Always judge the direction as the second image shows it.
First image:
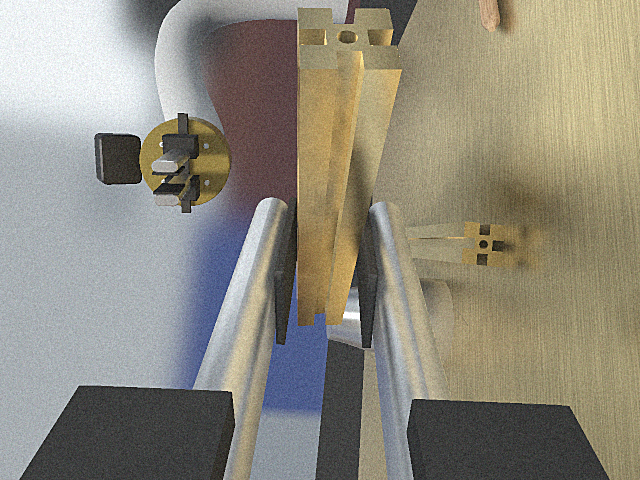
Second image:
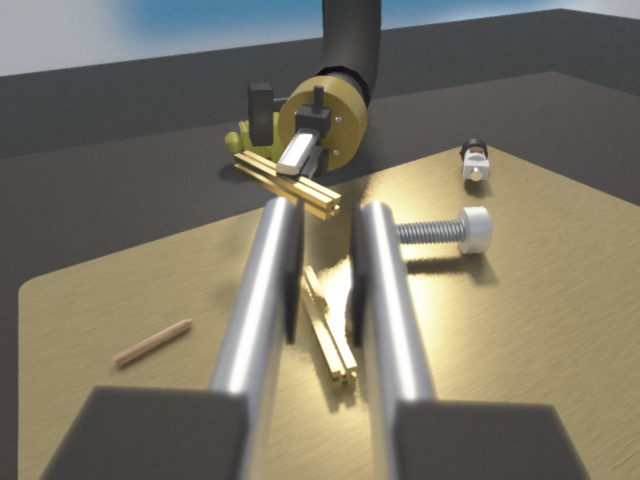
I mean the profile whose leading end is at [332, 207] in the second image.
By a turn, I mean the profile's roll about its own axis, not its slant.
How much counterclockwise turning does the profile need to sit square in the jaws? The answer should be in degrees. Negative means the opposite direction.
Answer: 5
